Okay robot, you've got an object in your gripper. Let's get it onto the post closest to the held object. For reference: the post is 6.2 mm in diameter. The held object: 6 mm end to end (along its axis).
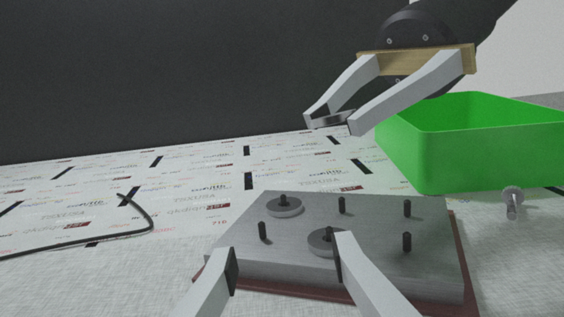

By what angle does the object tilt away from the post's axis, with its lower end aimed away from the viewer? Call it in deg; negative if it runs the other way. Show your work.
If it were straight, the object would be seen about 78° from end-on
It's seen about 87° from end-on
Its tail end leans 87 - 78 = 9° away from the viewer, so its lower end points toward the viewer
=> -9
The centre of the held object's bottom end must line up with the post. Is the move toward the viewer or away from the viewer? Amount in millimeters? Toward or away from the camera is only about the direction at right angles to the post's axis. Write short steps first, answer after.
Lower end at (334, 122), post at (329, 226)
Gap along the axis ≈ 77.4 mm
Pushed straight on, it lands at (339, 218)
Its miss has a component of 8.2 px away from the viewer
Scale that way ≈ 0.61 px/mm
Offset = 8.2 / 0.61 = 13.4 mm
=> Toward, 13.4 mm
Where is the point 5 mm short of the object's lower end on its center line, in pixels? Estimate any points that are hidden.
(332, 116)
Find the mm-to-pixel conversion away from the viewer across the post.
0.6
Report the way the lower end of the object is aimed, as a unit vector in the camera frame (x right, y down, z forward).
[0.25, 0.96, 0.12]
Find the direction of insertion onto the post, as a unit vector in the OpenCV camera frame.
[0.10, 0.95, 0.29]
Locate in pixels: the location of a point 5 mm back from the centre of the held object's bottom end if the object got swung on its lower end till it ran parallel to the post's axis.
(333, 115)
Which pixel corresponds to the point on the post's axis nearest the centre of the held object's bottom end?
(322, 127)
